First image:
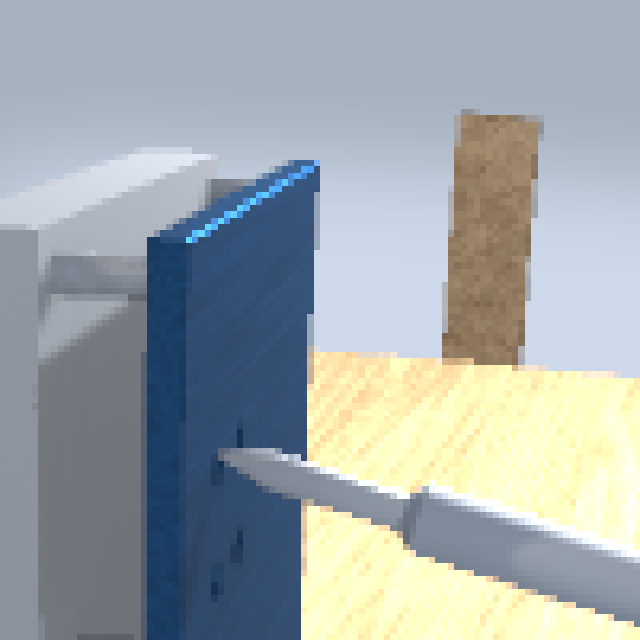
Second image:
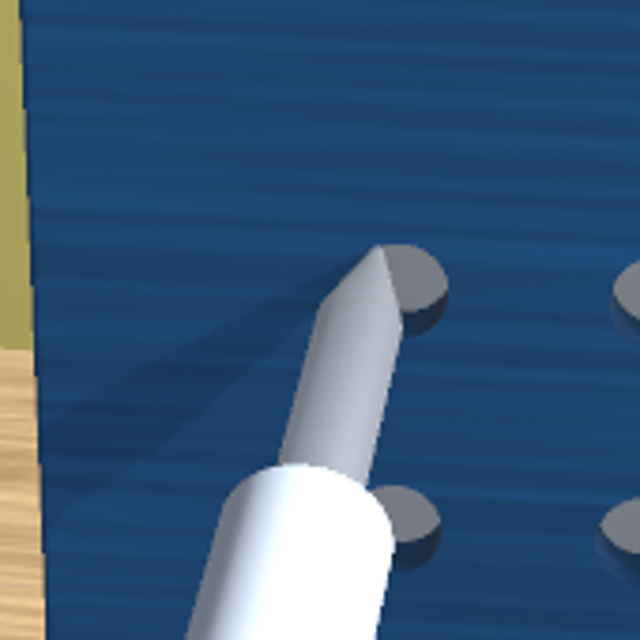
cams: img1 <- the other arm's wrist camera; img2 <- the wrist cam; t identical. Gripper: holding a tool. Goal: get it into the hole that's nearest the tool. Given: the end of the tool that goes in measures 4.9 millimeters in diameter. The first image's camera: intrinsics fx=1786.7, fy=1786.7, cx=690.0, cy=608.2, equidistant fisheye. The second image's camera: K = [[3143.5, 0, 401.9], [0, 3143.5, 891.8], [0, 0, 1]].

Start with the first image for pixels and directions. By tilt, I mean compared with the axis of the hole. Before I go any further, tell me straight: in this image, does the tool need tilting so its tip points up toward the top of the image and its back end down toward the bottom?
No
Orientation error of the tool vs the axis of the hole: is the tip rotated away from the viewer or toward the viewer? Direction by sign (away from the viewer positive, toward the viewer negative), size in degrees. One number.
-1
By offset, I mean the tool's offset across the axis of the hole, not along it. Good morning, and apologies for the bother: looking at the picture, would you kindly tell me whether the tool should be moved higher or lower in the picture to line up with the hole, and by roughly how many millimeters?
Lower, by 2.0 mm
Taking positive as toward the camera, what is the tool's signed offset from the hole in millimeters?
+1.9 mm
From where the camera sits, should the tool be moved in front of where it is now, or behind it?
behind
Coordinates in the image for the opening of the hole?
(218, 469)
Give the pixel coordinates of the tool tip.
(218, 453)
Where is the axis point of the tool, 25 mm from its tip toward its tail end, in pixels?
(405, 513)
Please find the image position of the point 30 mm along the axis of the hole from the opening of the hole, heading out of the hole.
(451, 485)
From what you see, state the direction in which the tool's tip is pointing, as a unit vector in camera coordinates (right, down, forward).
[-0.95, -0.30, -0.11]
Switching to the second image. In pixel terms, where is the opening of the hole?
(399, 291)
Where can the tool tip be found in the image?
(377, 252)
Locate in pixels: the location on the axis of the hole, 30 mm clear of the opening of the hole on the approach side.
(352, 499)
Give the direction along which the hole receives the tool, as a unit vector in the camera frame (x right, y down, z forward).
[0.08, -0.51, 0.85]
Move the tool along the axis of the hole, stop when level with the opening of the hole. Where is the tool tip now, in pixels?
(377, 250)
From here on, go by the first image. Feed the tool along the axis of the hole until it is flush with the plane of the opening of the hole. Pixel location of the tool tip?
(216, 453)
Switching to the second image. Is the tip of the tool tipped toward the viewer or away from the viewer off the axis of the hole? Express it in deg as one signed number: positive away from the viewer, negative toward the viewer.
-14
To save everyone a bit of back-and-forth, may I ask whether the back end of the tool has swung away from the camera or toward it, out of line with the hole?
Away
